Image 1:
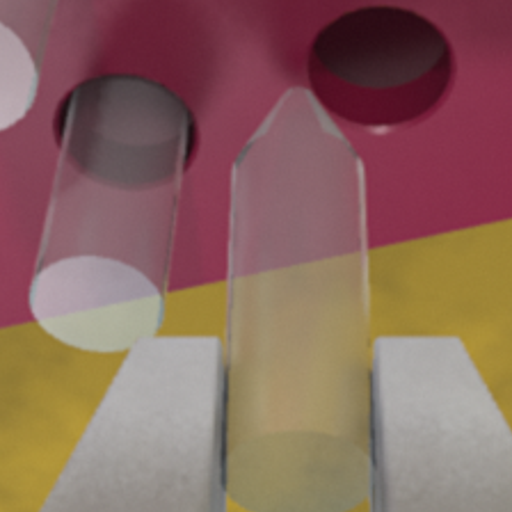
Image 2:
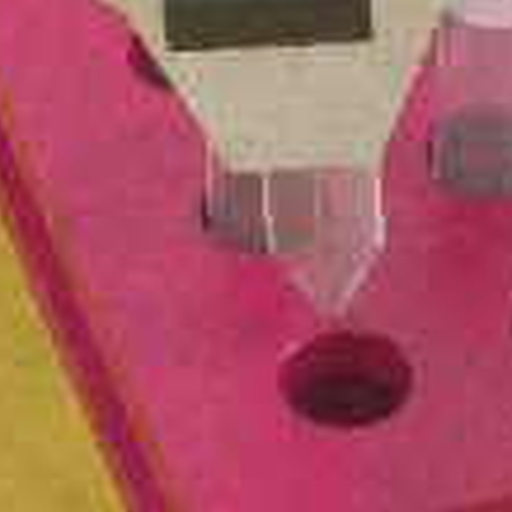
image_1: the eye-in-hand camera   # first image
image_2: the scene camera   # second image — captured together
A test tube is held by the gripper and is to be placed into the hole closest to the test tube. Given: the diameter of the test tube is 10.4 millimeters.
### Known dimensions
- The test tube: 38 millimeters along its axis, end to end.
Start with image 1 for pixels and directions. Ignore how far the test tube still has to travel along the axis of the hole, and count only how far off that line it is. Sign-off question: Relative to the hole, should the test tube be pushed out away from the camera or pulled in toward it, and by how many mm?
In toward the camera, 1.1 mm

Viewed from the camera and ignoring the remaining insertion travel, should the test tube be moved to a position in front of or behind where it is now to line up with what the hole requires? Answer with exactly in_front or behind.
in_front

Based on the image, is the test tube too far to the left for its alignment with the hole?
Yes

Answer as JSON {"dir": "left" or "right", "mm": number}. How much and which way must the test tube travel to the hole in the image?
{"dir": "right", "mm": 6.6}

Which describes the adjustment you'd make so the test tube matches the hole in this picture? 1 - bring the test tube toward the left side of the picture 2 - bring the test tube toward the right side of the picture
2

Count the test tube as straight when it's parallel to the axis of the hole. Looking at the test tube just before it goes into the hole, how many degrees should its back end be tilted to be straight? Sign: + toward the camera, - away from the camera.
+3°

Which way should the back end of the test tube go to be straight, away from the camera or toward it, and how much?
Toward the camera, 3 degrees.

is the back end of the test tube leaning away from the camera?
yes

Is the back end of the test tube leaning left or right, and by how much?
Right, 2°

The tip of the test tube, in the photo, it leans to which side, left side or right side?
left

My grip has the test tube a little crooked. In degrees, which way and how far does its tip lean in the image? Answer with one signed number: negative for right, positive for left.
2°
